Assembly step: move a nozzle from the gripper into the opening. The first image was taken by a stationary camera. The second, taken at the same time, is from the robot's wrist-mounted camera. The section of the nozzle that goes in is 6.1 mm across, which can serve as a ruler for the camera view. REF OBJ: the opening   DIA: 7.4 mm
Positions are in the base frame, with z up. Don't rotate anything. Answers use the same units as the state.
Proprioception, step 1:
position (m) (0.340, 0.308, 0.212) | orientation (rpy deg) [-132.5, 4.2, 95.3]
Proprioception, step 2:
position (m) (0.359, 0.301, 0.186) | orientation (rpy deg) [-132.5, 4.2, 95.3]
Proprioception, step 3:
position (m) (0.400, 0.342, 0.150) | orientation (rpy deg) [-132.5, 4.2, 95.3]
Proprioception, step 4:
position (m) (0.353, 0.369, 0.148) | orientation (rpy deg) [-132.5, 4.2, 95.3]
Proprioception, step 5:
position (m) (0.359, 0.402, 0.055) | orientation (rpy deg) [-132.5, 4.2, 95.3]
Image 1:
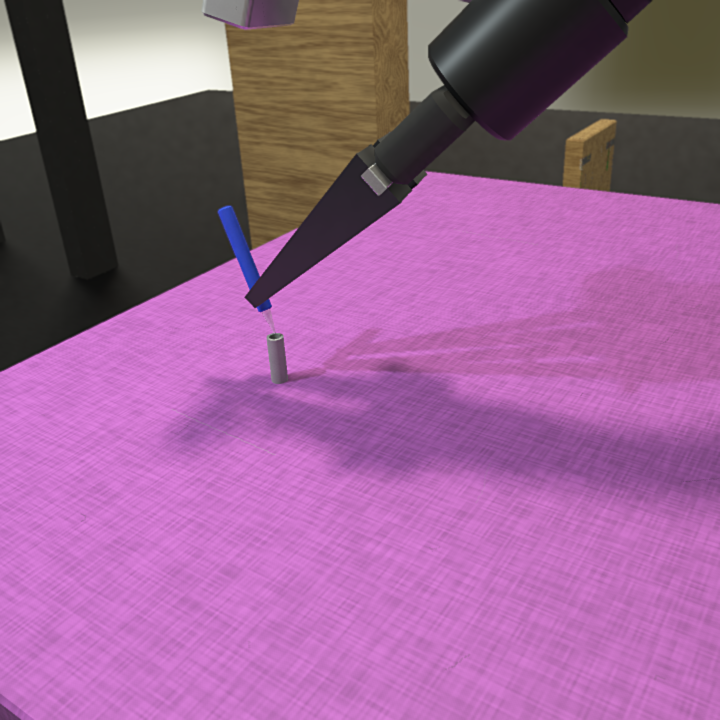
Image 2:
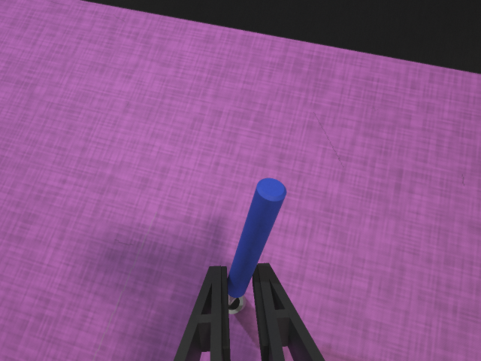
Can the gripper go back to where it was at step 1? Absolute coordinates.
(0.340, 0.308, 0.212)

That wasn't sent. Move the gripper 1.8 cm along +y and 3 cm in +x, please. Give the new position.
(0.389, 0.420, 0.055)
